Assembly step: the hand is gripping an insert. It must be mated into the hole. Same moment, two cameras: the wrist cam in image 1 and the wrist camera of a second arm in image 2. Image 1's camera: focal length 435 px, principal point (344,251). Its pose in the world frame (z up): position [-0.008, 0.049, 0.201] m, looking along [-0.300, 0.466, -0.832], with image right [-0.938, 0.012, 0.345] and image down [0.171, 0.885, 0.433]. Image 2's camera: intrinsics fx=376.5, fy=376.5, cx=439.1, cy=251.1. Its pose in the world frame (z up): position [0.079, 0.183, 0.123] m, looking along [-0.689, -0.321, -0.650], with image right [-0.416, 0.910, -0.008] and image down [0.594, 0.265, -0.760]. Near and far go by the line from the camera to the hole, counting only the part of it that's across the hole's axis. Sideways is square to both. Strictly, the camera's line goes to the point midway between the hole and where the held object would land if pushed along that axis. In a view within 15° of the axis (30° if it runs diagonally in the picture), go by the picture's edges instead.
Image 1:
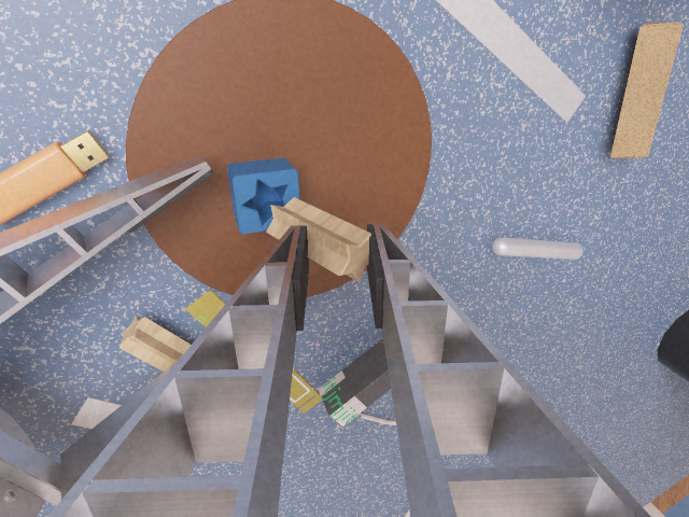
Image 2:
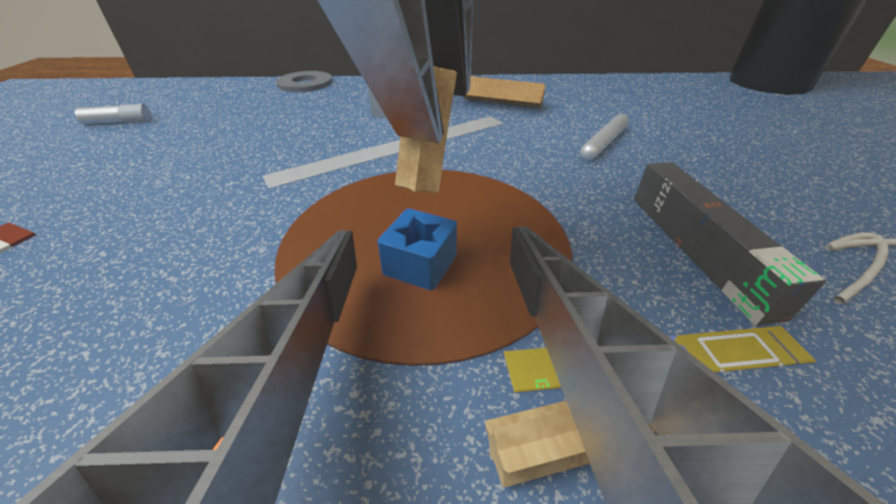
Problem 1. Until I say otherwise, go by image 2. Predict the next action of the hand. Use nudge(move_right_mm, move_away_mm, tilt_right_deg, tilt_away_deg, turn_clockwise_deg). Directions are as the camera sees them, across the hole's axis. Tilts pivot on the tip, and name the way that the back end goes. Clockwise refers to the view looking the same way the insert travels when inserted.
nudge(-0.6, -1.9, -10, -18, 19)
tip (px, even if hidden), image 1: (283,218)
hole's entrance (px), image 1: (268,202)
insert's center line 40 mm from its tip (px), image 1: (349,253)
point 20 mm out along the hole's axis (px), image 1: (278,219)
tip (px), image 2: (417,188)
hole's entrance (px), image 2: (418,230)
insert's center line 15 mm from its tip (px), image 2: (422,151)
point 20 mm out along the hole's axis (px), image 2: (416,191)
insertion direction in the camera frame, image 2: [0.01, 0.76, 0.65]
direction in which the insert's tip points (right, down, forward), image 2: [-0.15, 0.92, 0.37]
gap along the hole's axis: 20 mm
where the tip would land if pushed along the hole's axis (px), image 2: (419,228)
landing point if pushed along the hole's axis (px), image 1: (272,201)
